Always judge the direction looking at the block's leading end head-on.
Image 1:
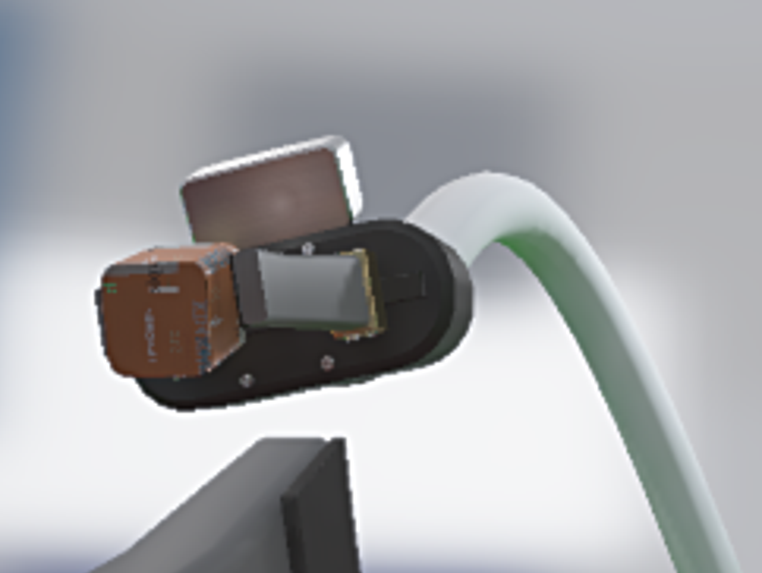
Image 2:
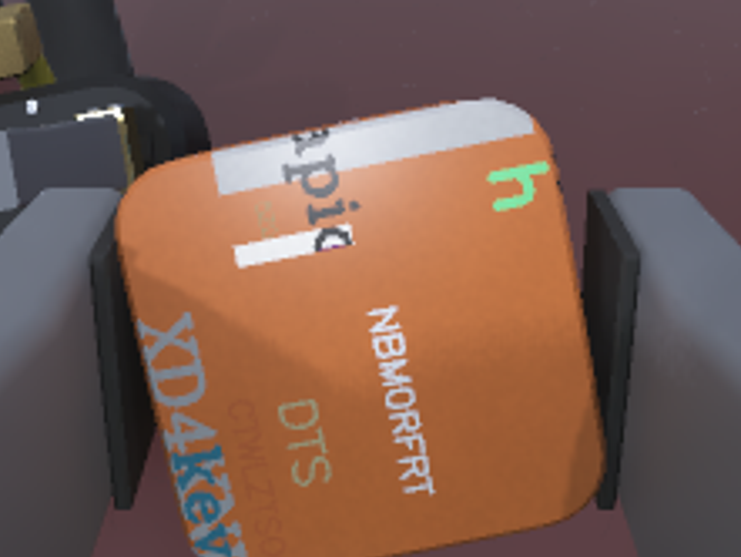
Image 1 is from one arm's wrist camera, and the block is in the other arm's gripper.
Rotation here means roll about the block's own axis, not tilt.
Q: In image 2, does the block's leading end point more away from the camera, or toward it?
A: away
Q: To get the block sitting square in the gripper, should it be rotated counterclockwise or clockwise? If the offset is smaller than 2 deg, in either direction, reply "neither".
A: counterclockwise
